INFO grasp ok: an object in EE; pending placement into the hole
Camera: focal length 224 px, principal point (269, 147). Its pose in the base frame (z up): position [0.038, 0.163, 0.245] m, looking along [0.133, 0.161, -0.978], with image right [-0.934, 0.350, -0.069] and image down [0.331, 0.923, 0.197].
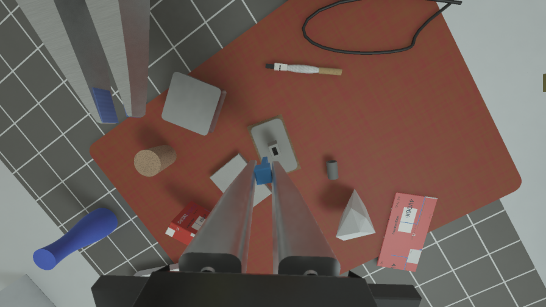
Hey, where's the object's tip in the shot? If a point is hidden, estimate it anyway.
(265, 160)
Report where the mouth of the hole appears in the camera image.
(274, 151)
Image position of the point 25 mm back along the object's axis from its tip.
(264, 166)
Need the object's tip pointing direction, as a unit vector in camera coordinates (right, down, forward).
[0.02, -0.14, 0.99]
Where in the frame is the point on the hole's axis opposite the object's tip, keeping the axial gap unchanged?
(275, 154)
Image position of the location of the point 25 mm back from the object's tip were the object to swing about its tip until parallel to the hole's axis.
(265, 167)
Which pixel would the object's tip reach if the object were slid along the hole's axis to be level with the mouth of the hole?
(265, 157)
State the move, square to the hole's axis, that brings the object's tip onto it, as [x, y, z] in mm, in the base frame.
[-11.4, -2.8, -1.1]
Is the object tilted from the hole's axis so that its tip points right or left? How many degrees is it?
right, 1.9 degrees
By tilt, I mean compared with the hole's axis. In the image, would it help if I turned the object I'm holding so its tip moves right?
No
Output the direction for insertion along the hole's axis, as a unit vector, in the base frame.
[0.09, 0.00, -1.00]
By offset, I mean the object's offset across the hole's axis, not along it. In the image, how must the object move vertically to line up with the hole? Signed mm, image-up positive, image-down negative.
+6.7 mm
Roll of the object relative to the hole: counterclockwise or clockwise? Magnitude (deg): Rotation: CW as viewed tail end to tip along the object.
Can't tell exactly from this view: probably between 34.0 degrees clockwise and 3.0 degrees clockwise. I'd look again from closer, or from another side.
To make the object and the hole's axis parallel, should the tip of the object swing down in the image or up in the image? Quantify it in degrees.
up, 1.6 degrees
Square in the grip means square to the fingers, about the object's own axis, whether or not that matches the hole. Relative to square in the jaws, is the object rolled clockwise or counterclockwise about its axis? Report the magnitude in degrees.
Unclear from this view: somewhere between 1.0 degrees counterclockwise and 31.0 degrees counterclockwise. A closer look or another angle would help.
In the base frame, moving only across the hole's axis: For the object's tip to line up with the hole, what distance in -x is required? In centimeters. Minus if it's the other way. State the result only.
1.14
